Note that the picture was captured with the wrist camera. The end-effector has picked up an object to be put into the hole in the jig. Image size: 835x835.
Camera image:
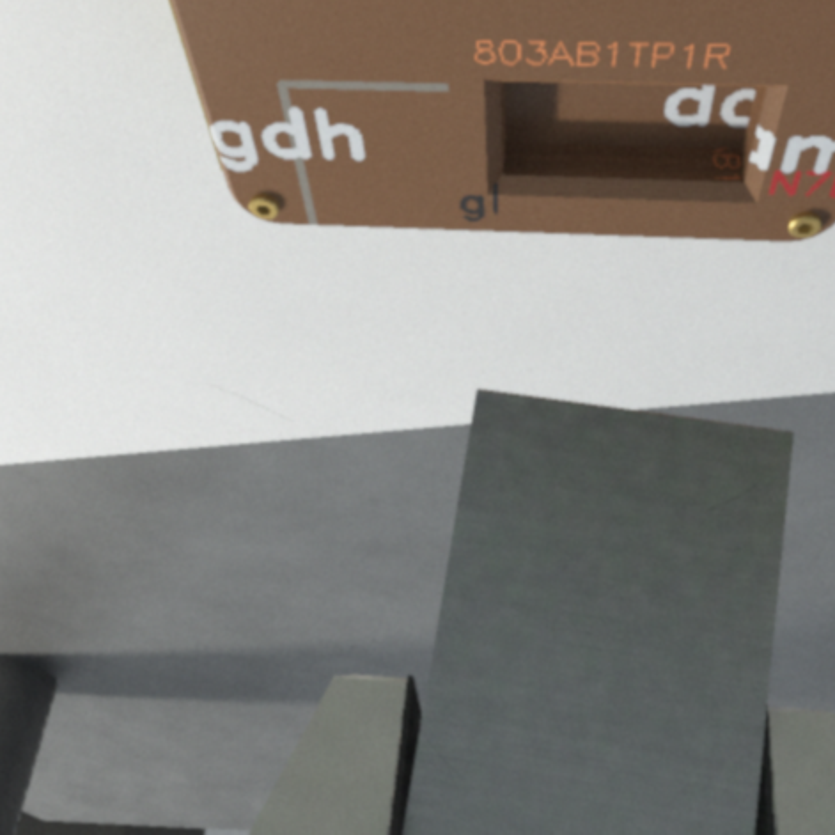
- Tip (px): (627,425)
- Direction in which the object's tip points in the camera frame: [0.17, -0.96, 0.22]
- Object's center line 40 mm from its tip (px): (575,814)
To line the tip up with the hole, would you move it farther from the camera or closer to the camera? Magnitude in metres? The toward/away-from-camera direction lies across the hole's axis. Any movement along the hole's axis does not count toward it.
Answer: Farther, 0.0043 m
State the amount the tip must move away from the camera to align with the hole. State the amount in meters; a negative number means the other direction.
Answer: 0.0043
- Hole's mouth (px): (626,144)
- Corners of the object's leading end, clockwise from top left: (476,387), (794,430), (766,459), (486,420)
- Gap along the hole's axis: 0.0469 m
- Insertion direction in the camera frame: [0.10, -0.84, 0.54]
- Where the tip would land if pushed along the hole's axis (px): (630,119)
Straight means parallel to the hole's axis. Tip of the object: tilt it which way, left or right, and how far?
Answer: 6.7° to the left
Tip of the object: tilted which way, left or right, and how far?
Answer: 6.7° to the right
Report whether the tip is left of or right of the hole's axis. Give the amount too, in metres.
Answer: Right, 0.0005 m
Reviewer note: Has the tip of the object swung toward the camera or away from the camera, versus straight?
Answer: The tip has swung 19.0° toward the camera.
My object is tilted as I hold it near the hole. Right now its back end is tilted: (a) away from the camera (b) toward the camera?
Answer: a
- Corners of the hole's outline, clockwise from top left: (499,91), (768,97), (745,192), (501,185)
